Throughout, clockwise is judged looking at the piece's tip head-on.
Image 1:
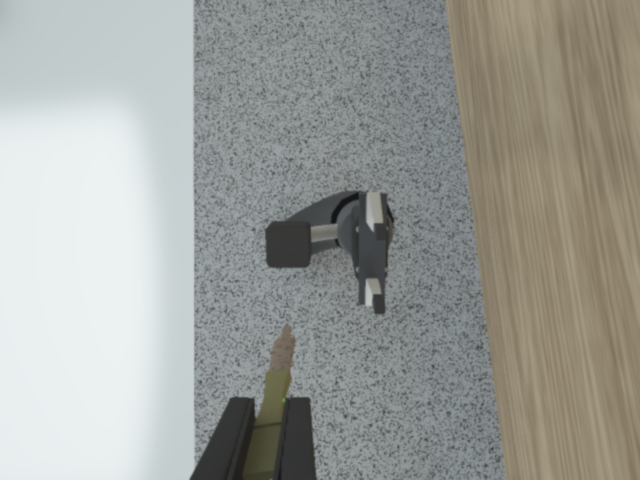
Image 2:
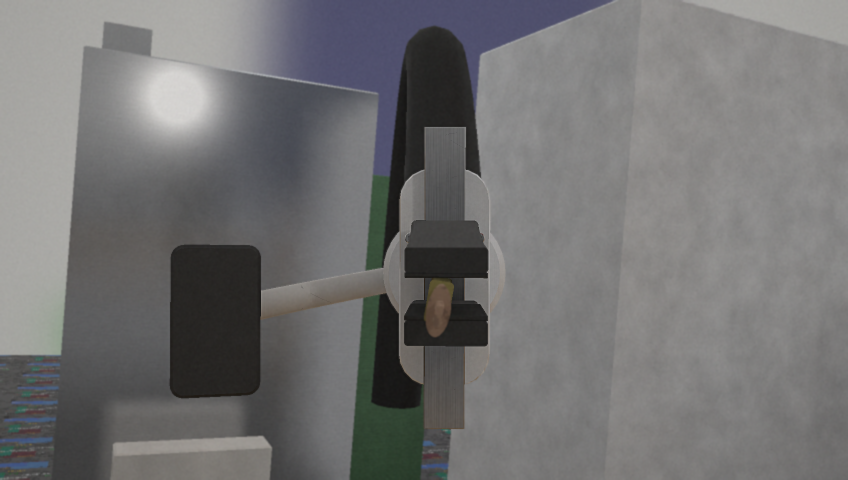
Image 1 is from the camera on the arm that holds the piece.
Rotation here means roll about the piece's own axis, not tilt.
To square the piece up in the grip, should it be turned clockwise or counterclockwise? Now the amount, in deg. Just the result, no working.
counterclockwise, 10°
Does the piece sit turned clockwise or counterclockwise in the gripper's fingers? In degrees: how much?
clockwise, 10°
